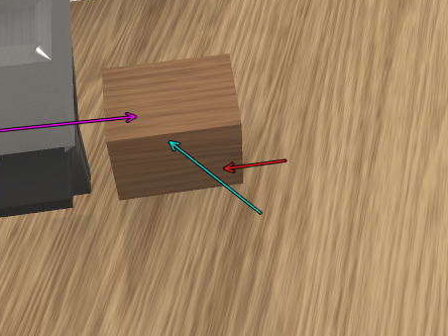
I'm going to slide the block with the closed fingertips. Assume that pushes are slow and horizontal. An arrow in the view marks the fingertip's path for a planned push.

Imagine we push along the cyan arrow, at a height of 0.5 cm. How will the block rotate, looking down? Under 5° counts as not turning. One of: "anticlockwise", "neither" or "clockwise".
anticlockwise
